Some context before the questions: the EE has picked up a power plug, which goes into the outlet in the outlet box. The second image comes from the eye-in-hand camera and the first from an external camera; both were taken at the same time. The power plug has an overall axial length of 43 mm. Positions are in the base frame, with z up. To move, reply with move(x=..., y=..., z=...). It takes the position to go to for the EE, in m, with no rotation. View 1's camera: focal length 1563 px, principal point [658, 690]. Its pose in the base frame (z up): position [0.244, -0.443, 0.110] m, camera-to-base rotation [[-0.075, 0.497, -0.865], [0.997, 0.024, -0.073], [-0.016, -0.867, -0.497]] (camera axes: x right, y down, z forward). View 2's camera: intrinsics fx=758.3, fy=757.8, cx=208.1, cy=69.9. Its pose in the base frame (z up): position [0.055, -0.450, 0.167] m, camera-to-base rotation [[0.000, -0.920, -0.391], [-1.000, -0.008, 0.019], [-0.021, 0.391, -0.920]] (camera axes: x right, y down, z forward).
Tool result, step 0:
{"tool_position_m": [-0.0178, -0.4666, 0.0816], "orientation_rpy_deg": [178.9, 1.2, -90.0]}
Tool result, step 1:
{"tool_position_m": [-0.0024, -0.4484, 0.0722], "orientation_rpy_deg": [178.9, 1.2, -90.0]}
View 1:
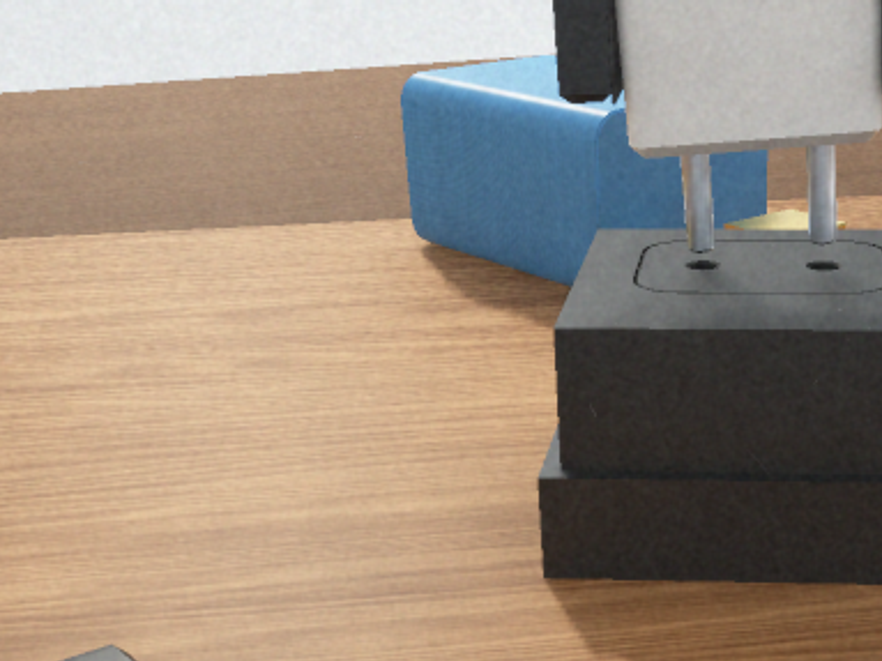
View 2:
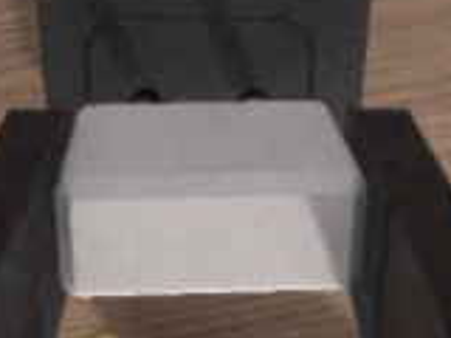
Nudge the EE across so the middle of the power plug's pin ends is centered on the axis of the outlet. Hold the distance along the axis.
move(x=-0.0026, y=-0.4482, z=0.0722)
